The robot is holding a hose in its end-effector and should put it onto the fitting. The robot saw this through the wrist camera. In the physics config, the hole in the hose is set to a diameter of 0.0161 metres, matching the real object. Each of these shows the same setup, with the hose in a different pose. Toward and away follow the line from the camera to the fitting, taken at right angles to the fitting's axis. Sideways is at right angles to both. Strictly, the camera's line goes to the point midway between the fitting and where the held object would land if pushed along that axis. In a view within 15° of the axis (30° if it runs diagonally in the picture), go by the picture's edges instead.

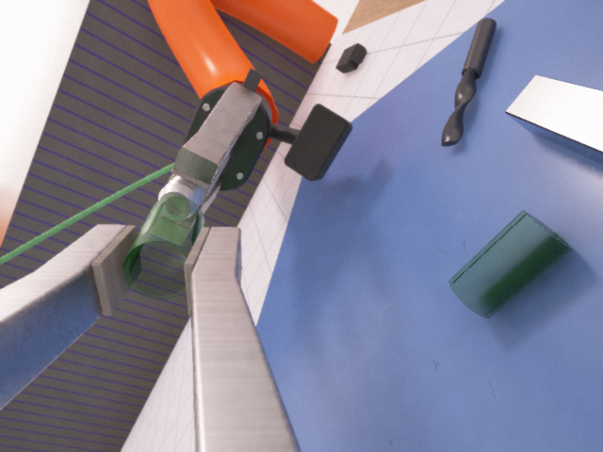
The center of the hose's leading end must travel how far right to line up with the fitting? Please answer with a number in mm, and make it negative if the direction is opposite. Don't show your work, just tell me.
-4

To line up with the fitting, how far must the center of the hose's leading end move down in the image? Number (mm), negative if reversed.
-1

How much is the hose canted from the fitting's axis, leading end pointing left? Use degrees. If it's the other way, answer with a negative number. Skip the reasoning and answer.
7.5

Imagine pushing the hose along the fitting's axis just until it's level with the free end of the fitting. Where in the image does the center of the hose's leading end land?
[185, 208]

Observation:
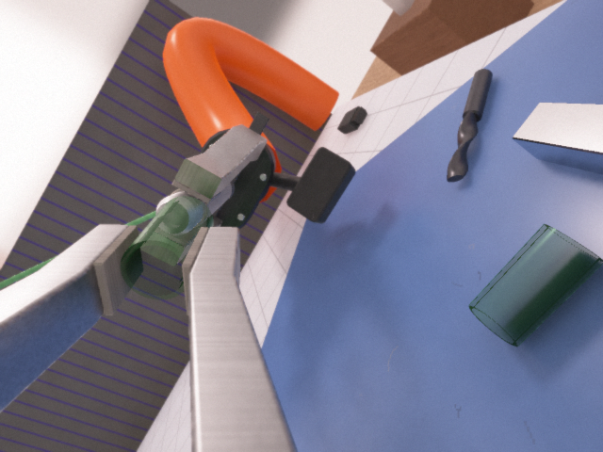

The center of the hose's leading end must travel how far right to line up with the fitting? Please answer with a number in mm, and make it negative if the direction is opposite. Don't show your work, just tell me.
-6

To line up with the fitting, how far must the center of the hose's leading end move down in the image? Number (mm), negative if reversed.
-1

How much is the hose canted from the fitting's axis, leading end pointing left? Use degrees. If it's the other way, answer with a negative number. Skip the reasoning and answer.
0.2

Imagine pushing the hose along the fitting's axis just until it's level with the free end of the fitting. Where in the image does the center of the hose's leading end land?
[188, 219]

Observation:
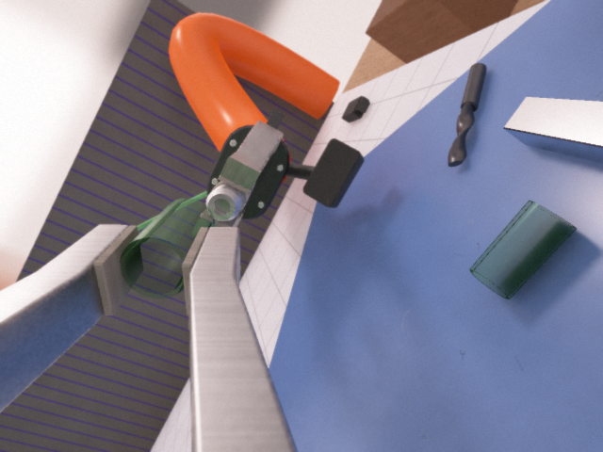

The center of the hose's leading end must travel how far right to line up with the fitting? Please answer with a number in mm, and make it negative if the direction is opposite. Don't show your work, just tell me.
7

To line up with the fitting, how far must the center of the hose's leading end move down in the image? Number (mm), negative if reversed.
0

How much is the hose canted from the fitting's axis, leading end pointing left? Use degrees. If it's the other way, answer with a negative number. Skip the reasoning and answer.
-1.6

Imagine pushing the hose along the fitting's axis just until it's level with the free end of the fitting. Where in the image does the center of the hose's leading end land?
[205, 207]

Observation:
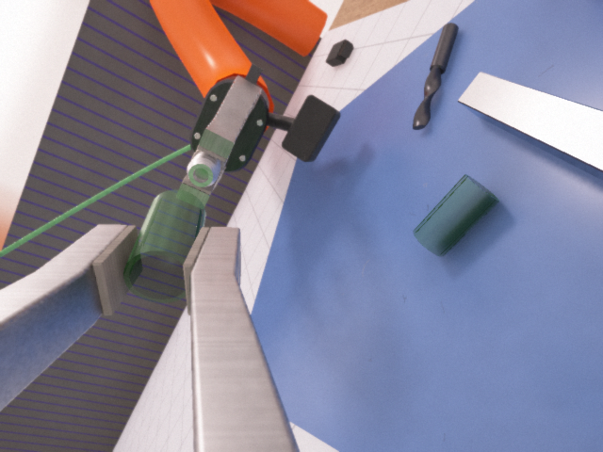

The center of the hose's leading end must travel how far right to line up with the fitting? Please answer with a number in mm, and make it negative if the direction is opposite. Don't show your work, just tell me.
0

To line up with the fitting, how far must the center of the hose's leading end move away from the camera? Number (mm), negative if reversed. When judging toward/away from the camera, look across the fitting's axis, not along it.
4

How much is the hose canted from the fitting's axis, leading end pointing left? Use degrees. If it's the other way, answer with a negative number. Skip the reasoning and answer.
7.4

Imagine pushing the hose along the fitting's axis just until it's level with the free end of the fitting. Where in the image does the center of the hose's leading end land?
[204, 169]

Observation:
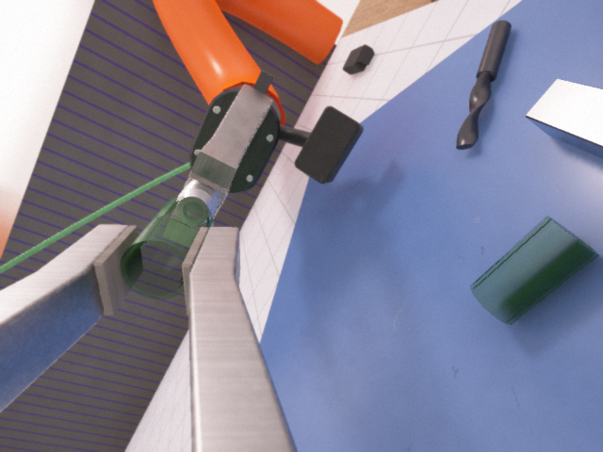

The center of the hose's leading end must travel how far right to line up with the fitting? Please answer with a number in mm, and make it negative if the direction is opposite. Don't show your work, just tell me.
0

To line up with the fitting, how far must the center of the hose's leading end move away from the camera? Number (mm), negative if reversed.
0

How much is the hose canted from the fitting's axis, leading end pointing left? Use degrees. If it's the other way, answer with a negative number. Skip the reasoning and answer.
0.0

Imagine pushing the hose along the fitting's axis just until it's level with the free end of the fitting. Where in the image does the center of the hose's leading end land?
[193, 211]

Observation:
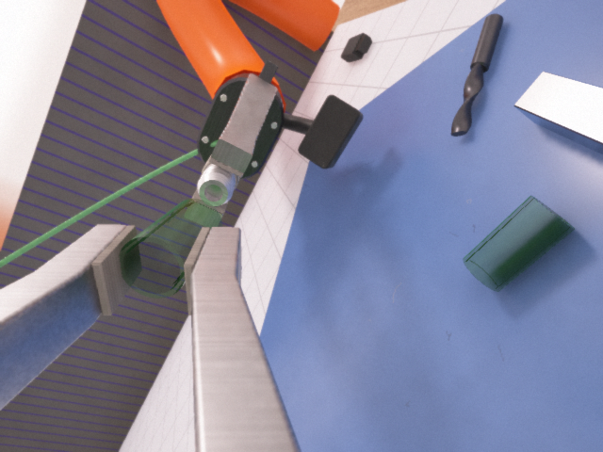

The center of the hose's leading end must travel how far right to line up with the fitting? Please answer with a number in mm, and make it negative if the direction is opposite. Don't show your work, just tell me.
1

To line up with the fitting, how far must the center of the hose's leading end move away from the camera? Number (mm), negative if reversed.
-3

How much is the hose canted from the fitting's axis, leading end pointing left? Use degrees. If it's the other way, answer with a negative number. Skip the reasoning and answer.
-9.8

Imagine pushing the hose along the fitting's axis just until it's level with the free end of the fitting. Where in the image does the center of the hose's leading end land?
[208, 198]

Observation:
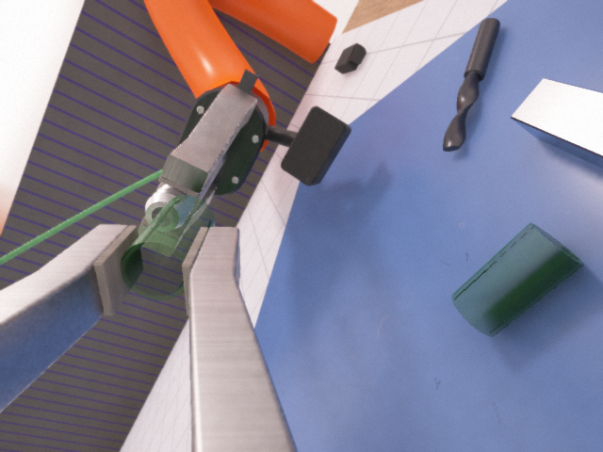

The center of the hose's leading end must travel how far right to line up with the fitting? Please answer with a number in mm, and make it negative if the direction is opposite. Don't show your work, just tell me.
-11

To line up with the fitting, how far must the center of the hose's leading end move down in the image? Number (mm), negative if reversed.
0

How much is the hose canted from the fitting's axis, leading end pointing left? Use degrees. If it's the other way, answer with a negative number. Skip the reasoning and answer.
-1.5

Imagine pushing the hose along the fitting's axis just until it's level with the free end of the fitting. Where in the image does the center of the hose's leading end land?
[191, 215]
